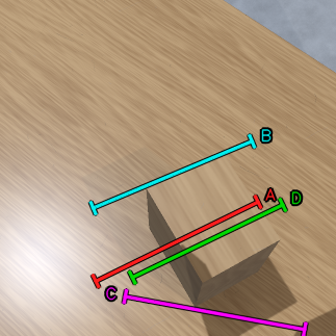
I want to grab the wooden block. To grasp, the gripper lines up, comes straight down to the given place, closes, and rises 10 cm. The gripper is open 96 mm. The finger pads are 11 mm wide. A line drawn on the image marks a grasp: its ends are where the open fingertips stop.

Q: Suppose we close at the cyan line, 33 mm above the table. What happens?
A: The fingers miss it, and close on air.
